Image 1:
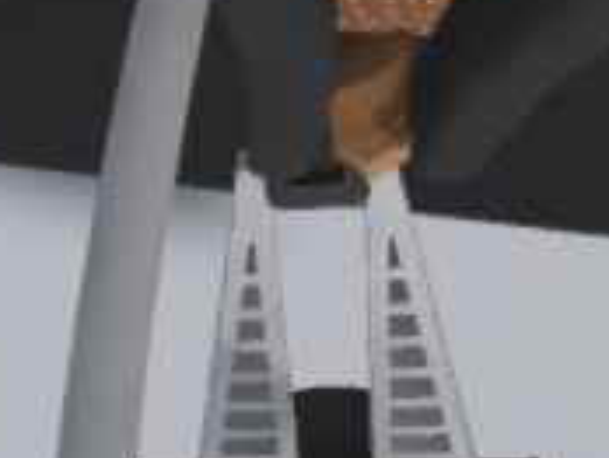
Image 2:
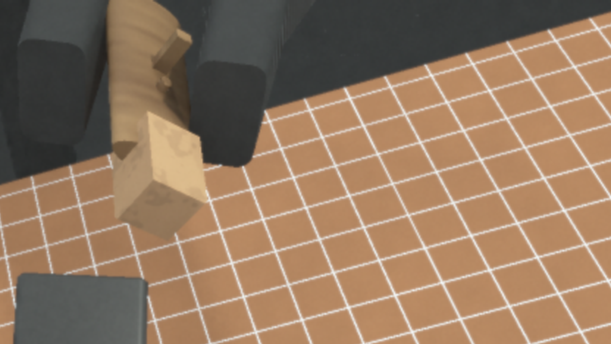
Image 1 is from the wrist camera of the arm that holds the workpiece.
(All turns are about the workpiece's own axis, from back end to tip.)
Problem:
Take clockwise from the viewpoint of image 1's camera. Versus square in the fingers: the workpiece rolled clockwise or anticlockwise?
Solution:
Anticlockwise

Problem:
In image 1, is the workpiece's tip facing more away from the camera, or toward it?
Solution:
Away
